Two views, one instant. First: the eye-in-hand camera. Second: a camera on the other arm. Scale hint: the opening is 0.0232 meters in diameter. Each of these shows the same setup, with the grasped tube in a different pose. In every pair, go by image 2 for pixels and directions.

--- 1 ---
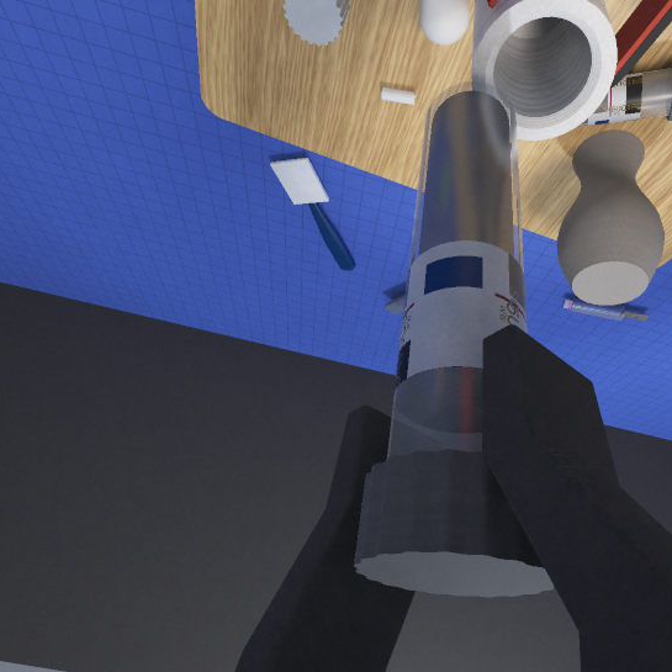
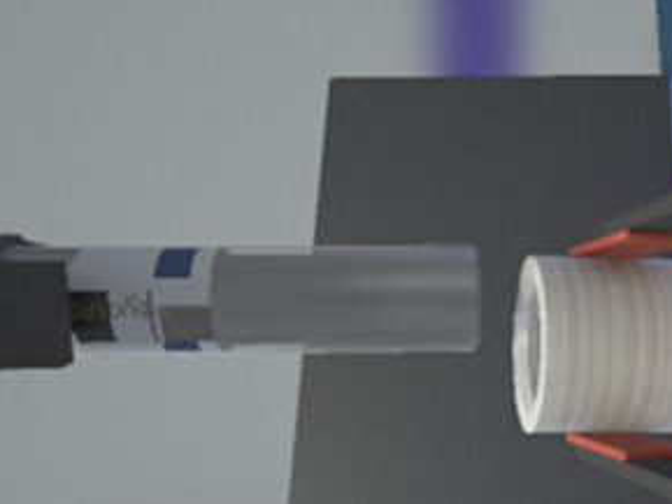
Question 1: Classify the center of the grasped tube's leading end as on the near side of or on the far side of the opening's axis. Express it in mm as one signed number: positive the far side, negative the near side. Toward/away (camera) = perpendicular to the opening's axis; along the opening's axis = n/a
16
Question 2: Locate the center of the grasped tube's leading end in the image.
(476, 298)
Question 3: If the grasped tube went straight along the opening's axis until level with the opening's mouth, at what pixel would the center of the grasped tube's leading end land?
(515, 298)
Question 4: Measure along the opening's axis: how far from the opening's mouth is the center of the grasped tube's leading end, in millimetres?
8 mm

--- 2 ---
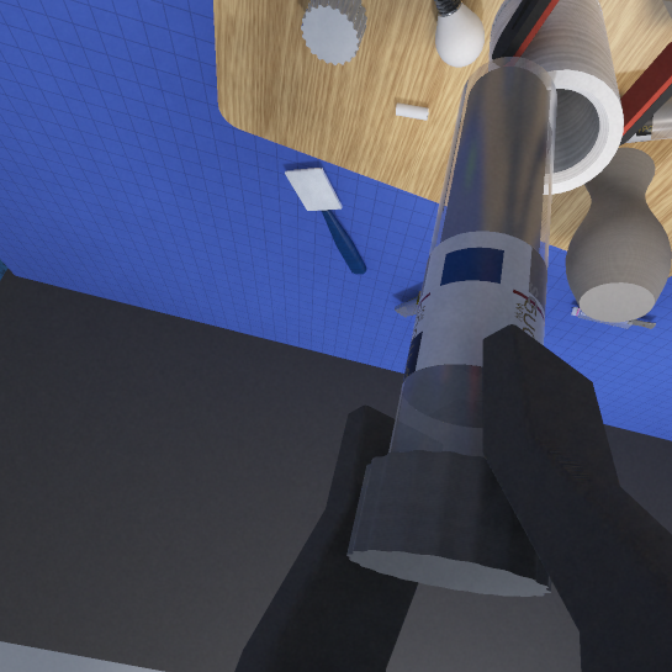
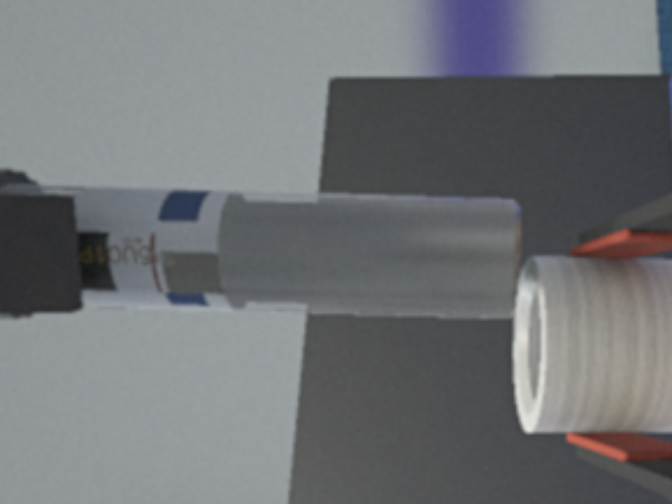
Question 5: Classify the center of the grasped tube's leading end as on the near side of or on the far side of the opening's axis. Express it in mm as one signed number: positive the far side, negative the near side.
-2
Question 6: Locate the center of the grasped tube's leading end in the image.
(516, 259)
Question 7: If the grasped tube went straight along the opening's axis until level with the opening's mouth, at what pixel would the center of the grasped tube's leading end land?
(531, 260)
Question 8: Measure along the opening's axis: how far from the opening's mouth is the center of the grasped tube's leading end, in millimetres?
3 mm

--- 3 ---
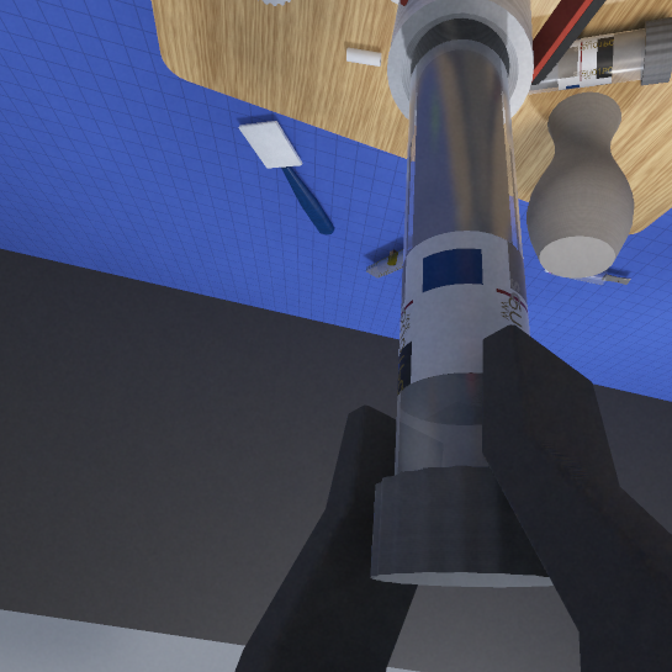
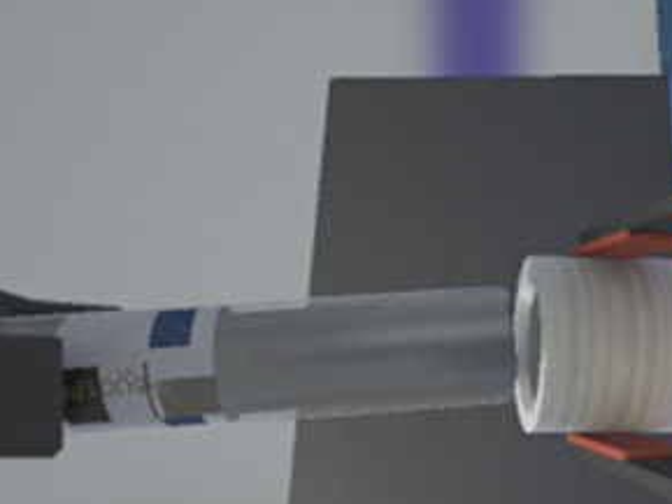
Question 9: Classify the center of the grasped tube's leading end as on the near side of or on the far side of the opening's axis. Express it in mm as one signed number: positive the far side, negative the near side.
0
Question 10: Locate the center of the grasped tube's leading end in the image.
(508, 343)
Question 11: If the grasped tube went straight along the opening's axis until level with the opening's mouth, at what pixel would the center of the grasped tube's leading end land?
(528, 344)
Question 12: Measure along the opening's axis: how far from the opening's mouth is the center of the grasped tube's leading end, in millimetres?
4 mm

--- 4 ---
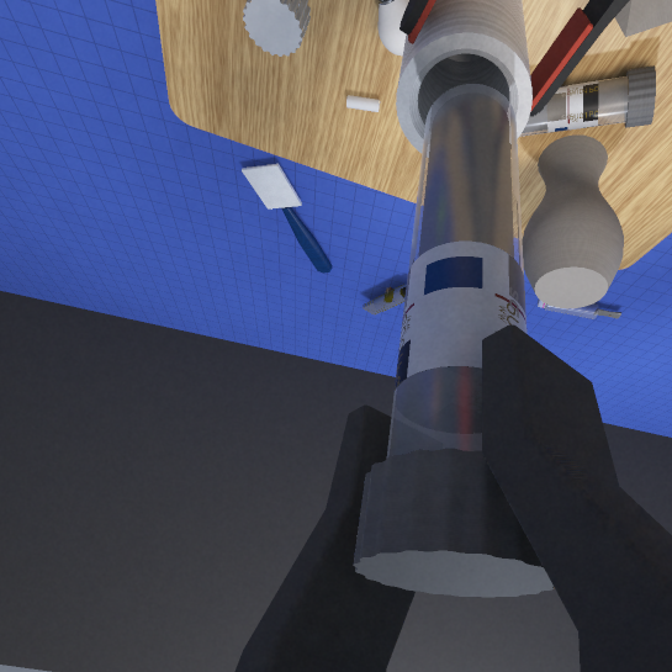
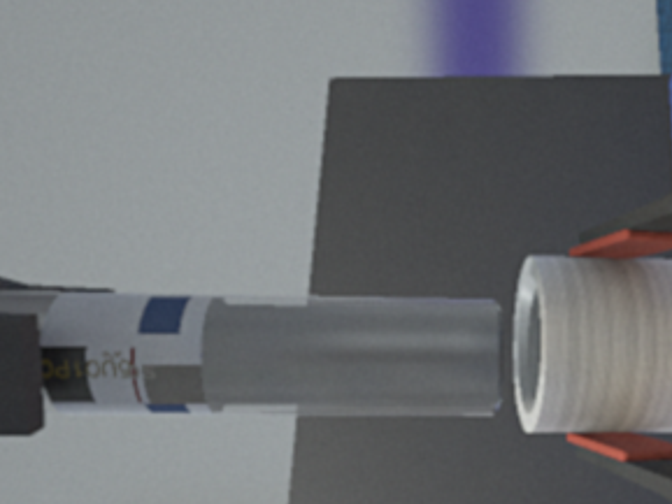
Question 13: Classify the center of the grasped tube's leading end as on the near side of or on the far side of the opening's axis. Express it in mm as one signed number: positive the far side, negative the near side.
1
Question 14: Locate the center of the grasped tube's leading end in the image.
(497, 357)
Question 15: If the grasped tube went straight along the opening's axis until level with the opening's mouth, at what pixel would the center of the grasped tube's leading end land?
(527, 357)
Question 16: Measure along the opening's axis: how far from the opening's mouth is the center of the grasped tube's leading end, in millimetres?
6 mm
